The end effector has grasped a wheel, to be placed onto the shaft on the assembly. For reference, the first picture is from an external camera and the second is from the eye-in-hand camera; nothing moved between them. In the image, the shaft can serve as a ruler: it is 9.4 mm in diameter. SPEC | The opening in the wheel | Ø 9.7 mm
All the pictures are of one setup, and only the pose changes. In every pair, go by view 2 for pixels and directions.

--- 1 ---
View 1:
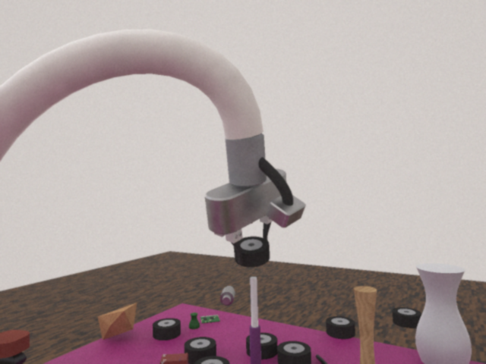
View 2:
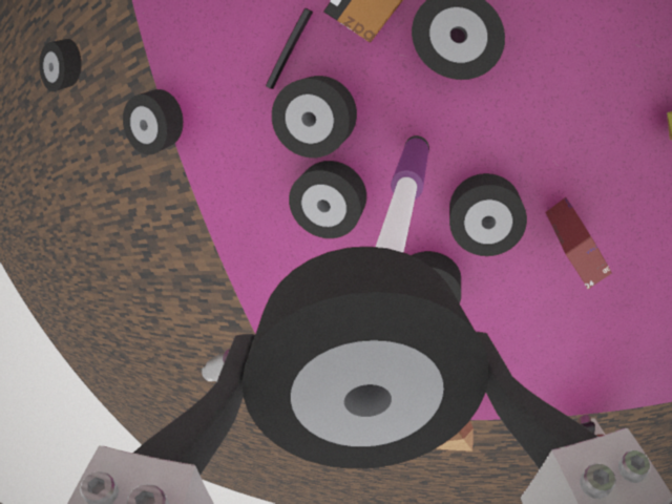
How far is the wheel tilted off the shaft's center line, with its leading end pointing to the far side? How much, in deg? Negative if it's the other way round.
+14

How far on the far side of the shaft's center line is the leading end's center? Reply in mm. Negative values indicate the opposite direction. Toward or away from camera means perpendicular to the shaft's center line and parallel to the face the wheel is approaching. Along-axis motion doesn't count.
+2

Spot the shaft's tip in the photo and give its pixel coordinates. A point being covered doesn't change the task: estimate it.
[383, 271]

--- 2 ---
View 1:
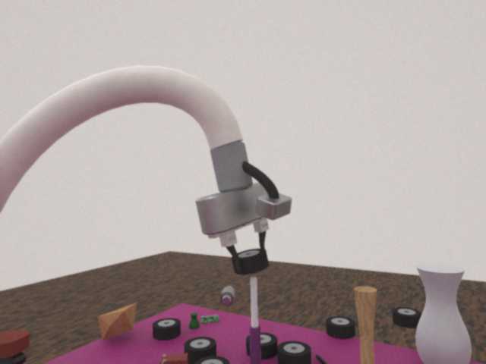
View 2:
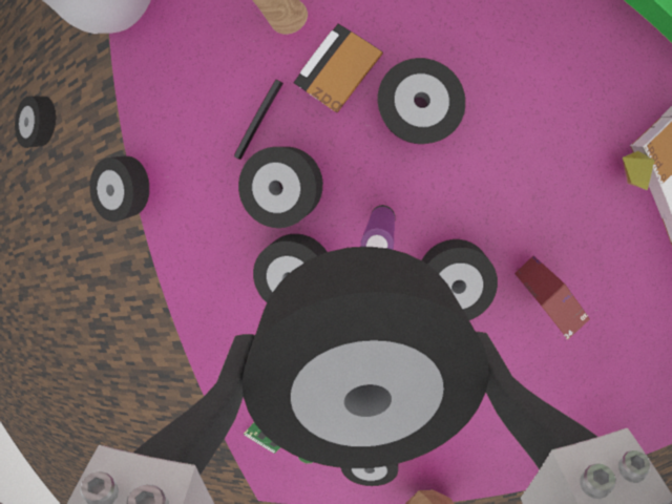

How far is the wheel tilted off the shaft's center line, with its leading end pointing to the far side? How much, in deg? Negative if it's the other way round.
-4

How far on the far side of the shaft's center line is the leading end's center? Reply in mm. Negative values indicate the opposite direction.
+2

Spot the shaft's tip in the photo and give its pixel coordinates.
[362, 310]
